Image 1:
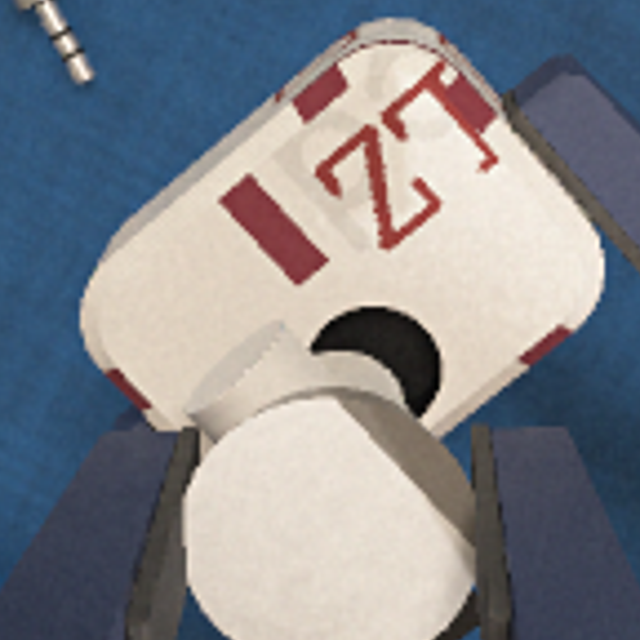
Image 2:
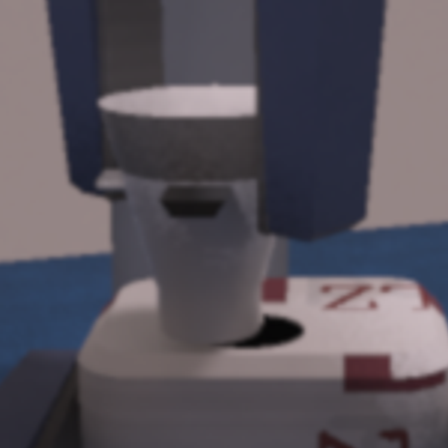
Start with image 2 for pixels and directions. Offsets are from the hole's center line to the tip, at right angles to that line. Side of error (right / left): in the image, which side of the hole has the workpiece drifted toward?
Left
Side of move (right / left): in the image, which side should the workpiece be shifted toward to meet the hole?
Right
